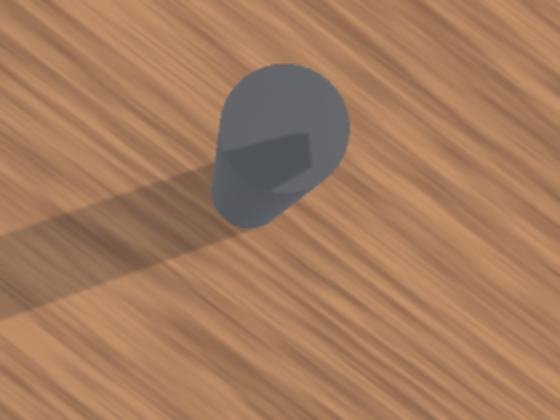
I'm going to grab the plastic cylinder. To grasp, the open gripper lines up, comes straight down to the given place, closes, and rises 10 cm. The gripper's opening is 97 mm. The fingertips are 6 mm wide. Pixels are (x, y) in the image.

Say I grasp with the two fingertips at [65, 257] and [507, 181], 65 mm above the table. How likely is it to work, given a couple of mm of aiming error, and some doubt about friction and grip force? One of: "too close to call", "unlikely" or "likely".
unlikely
